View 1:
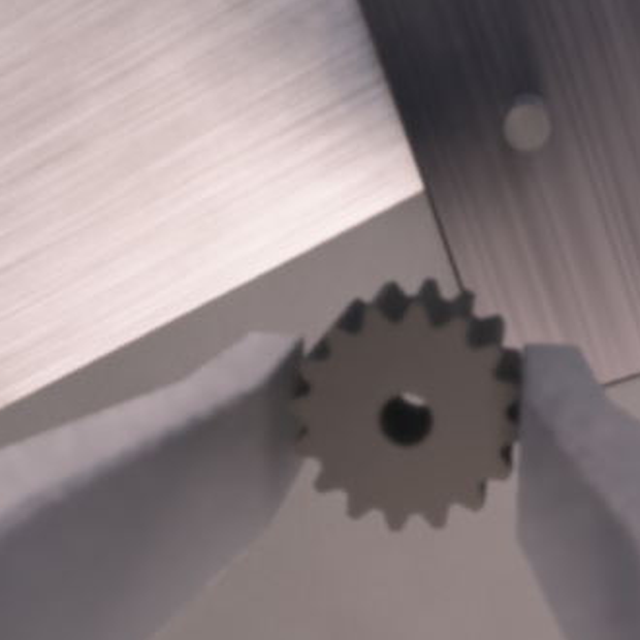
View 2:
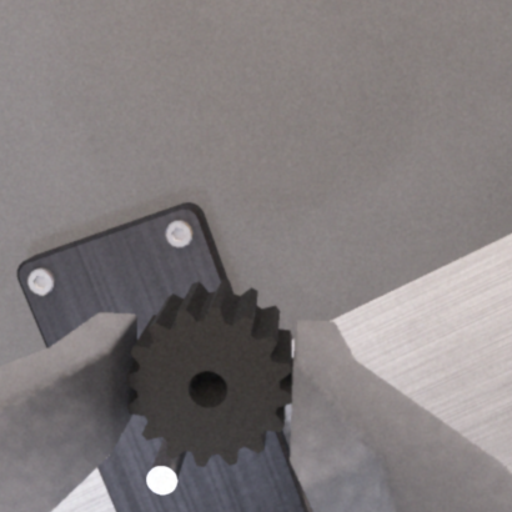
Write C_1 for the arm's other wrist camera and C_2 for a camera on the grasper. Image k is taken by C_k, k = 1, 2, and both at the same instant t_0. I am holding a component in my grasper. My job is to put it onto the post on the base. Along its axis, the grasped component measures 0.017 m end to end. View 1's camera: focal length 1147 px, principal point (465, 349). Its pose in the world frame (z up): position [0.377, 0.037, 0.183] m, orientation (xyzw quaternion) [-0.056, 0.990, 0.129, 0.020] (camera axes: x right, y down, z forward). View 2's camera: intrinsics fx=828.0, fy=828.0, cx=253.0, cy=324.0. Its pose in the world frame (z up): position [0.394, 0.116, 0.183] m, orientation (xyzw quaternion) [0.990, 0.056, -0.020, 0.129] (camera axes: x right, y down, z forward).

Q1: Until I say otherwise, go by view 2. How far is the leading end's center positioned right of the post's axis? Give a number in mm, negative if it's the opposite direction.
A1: 1.9

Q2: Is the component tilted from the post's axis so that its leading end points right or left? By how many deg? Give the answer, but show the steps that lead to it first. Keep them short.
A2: Leading end at (218, 353)
10 mm back along its center line: (212, 374)
If it were straight, that would be at (212, 371)
The difference has a component of 0.7 px right
At about 6.58 px/mm, that's 0.7 / 6.58 = 0.1 mm
Its rear end leans asin(0.1 / 10) = 1° that way, so its leading end points left
Answer: 1 degree left

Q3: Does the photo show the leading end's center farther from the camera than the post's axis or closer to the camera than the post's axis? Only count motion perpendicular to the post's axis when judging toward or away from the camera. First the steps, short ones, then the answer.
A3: Leading end at (218, 353), post at (161, 480)
Gap along the axis ≈ 12.0 mm
Pushed straight on, it lands at (225, 333)
Its miss has a component of 159.4 px closer to the camera
Scale that way ≈ 5.12 px/mm
Offset = 159.4 / 5.12 = 31.1 mm
Answer: closer
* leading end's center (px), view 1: (420, 381)
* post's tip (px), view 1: (527, 127)
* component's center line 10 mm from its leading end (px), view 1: (412, 403)
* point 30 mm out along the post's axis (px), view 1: (526, 148)
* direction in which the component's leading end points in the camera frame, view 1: [0.05, -0.22, 0.97]
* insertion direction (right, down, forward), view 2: [0.06, -0.25, 0.97]
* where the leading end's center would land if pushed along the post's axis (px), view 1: (429, 355)

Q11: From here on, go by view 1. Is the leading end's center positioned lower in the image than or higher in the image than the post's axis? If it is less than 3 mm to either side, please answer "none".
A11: lower

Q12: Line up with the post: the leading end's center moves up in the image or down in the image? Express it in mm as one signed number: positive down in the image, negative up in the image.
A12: -28.7

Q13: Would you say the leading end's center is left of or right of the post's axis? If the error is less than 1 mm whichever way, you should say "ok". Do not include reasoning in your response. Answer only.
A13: left
